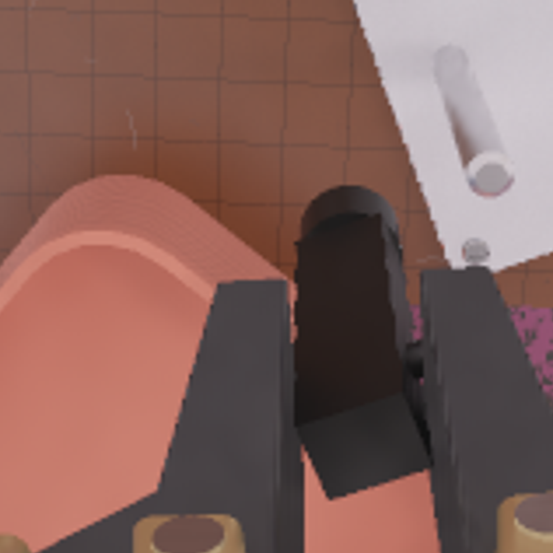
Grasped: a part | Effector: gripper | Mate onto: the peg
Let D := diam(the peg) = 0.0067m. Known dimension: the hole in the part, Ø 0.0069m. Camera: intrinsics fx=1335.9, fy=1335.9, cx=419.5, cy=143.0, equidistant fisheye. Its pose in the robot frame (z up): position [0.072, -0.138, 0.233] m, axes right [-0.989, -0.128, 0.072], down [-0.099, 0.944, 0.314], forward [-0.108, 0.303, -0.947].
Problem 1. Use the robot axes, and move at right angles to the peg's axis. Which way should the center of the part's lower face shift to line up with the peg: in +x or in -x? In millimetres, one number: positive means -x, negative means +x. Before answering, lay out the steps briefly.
Move right ≈ 19.4 mm, along [-0.95, -0.32, 0.00]
Move away from the camera ≈ 2.8 mm, along [-0.32, 0.95, 0.00]
x: 19.4 × -0.95 + 2.8 × -0.32 = -19.3 mm
Answer: 19.3

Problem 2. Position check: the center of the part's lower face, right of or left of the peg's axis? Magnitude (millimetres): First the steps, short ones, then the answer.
Leading end at x=349, y=230, peg at x=491, y=177
Gap along the axis ≈ 15.2 mm
Pushed straight on, it lands at x=346, y=188
Its miss has a component of 144.4 px left
Scale that way ≈ 7.44 px/mm
Offset = 144.4 / 7.44 = 19.4 mm
Answer: left, 19.4 mm

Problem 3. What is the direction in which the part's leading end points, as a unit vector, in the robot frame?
[0.00, 0.00, -1.00]

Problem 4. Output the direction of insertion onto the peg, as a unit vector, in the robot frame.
[0.00, 0.00, -1.00]

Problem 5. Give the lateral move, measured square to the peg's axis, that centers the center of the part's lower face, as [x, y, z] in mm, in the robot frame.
[-19.3, -3.5, 0.0]

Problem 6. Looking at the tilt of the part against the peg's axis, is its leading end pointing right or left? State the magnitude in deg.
0°
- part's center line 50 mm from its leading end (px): x=364, y=439
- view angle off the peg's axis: 21°
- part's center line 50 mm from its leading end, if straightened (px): x=362, y=439
